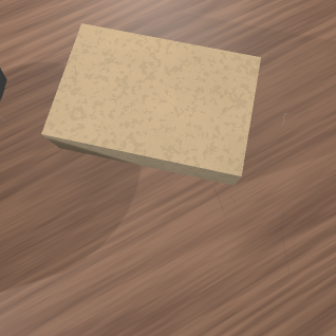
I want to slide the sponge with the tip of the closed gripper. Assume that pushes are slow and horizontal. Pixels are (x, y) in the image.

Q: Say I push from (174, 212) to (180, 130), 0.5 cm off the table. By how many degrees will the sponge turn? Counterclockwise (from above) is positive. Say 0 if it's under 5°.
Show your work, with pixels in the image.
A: In the image, it goes mostly up.
The center of mass is at (157, 103). Projected to the push's height, it's at (158, 109).
The push's line passes right of the center of mass.
Pushing up, right of the center of mass, turns it counterclockwise.
Answer: 18
